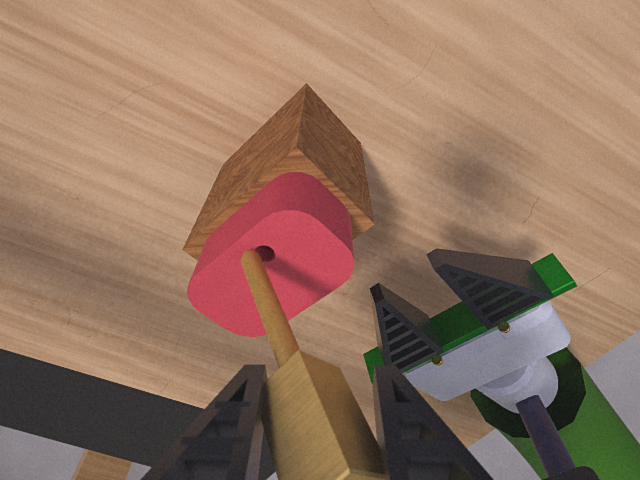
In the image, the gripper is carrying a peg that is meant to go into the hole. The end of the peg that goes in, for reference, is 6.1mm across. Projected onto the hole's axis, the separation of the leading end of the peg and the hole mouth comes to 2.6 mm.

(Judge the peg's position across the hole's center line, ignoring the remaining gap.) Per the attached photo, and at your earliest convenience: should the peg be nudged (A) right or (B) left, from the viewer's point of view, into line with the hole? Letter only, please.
A
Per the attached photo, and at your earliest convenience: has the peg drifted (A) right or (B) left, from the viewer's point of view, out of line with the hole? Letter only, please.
B
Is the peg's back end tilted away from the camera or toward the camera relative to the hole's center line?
Toward
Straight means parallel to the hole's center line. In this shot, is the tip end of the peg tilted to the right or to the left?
It's tilted to the left.
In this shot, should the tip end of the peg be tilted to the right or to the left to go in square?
It should be tilted to the right.
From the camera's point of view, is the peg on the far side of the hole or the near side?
The near side
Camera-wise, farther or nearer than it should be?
Nearer
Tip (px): (247, 252)
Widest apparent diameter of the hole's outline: 21 px
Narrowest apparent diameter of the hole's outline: 16 px
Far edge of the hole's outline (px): (262, 261)
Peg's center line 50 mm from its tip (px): (298, 382)
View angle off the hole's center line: 38°
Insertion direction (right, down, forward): [0.02, -0.58, 0.81]
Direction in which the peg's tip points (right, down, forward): [-0.36, -0.54, 0.76]
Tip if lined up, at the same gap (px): (263, 259)
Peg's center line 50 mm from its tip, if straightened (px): (210, 395)
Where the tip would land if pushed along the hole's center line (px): (249, 247)
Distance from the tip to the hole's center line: 5.3 mm
